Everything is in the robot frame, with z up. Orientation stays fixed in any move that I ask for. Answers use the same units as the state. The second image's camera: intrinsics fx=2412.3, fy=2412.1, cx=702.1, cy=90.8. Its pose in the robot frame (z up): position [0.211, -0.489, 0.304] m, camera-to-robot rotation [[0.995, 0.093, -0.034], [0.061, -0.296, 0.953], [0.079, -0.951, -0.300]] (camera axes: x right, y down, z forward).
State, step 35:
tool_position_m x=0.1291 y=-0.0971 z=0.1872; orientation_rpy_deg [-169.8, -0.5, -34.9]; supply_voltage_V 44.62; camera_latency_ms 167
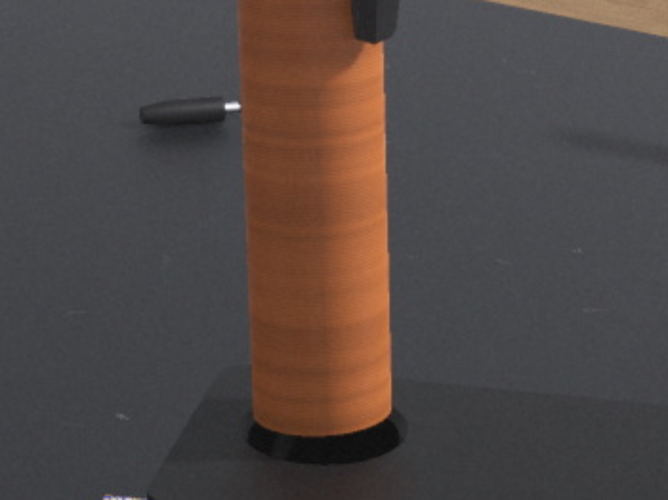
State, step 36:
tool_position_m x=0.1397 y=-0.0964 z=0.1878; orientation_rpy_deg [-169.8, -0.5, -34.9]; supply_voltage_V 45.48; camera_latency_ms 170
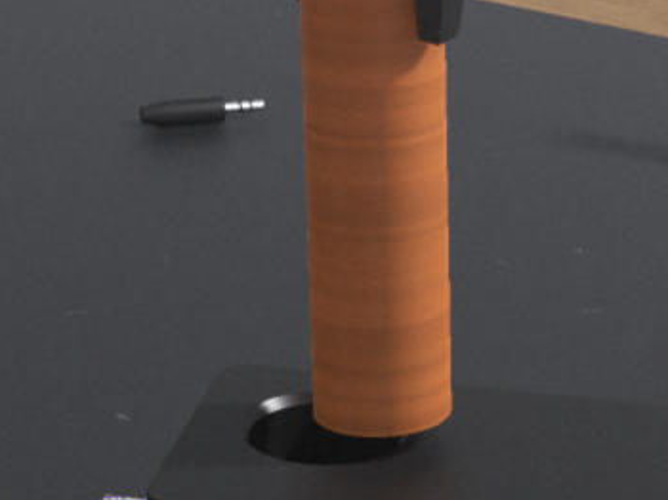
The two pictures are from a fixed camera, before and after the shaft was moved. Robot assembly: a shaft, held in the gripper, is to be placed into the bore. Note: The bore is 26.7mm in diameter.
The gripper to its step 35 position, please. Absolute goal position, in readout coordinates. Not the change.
x=0.1291 y=-0.0971 z=0.1872
